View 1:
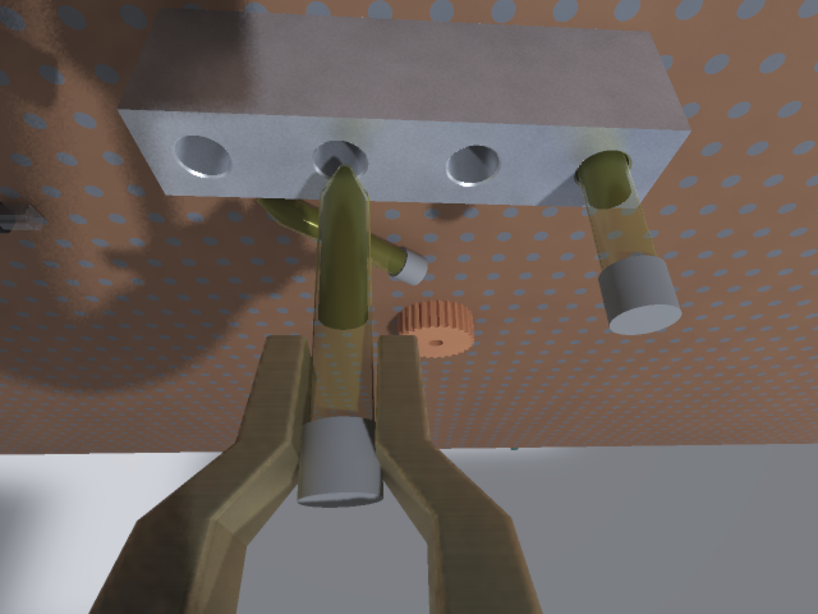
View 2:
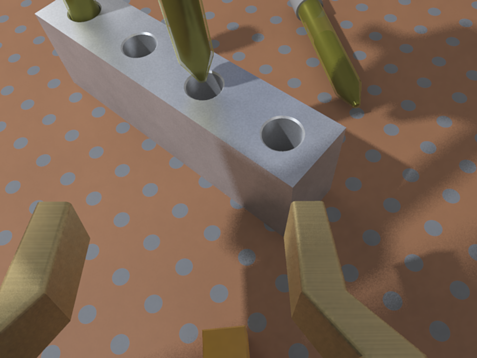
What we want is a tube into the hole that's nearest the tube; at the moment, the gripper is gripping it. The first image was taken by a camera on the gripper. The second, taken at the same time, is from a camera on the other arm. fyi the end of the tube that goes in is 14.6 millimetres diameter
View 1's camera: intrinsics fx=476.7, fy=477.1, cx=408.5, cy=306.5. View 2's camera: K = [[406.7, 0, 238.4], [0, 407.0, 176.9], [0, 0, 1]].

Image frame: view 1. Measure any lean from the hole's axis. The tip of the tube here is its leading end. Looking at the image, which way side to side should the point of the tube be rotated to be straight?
Right
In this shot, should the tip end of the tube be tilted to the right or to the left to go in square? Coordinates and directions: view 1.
It should be tilted to the right.
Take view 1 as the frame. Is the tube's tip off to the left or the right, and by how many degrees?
The left, 2°
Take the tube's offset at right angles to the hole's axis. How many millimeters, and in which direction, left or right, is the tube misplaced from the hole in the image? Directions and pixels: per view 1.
1.6 mm, right
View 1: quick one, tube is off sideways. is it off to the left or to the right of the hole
to the right
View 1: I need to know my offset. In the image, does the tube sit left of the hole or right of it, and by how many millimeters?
Right of it, 1.6 mm
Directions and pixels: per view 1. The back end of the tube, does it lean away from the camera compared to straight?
No
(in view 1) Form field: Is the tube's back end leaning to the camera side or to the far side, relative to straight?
The back end leans 2° to the camera side.
